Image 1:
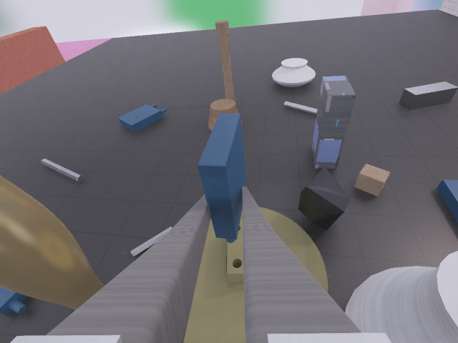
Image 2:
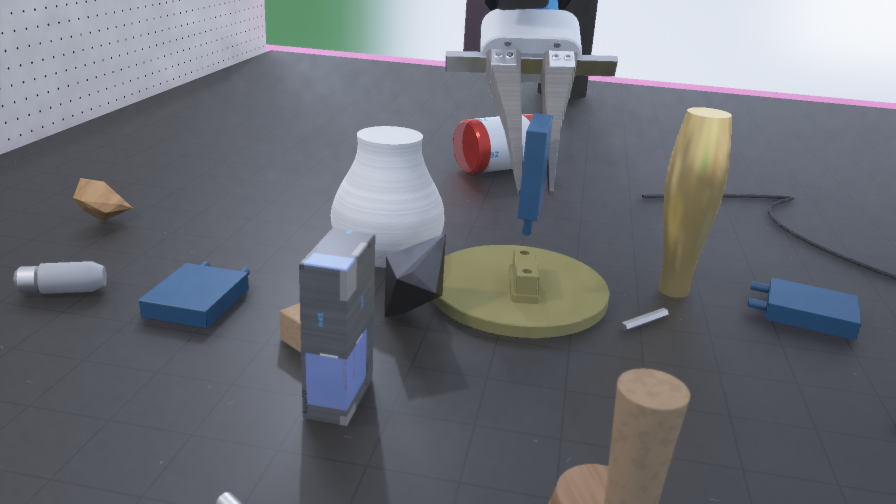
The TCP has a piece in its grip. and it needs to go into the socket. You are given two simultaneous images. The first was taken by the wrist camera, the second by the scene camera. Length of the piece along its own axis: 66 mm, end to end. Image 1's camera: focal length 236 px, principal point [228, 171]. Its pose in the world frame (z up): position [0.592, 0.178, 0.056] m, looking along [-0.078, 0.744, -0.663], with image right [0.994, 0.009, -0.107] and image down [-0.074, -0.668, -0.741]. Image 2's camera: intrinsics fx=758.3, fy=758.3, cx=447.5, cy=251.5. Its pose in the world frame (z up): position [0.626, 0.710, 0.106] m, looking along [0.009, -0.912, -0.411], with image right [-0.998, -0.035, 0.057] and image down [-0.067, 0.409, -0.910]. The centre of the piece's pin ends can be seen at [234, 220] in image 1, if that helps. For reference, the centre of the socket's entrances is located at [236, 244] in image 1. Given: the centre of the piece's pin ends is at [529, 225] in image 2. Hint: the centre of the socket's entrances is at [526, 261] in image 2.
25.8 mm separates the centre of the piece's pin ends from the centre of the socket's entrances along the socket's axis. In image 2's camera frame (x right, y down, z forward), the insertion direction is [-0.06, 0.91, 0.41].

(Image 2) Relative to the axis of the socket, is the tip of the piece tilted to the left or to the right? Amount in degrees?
0°

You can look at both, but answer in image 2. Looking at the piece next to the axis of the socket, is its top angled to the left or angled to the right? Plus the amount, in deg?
0°

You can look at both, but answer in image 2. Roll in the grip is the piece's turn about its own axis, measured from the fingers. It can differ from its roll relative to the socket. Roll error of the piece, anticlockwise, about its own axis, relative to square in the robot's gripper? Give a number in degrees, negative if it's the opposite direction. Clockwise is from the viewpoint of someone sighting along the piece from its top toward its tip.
-10

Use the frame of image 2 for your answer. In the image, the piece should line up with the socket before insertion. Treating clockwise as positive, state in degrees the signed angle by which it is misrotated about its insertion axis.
+10°

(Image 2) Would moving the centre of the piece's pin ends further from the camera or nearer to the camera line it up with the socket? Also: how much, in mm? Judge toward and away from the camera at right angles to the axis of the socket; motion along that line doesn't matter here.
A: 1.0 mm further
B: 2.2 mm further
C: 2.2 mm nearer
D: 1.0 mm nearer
B

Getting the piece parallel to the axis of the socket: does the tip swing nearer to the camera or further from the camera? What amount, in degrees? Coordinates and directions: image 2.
0°
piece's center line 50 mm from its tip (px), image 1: [225, 161]
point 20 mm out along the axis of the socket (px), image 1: [234, 228]
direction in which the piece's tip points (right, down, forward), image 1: [0.11, 0.74, 0.66]
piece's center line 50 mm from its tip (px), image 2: [537, 147]
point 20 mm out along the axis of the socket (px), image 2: [529, 232]
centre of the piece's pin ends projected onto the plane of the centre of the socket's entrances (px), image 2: [524, 263]
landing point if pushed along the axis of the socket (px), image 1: [237, 241]

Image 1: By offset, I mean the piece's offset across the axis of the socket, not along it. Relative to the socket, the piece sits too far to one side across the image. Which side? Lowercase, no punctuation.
right

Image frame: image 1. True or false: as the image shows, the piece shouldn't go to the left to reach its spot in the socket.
False
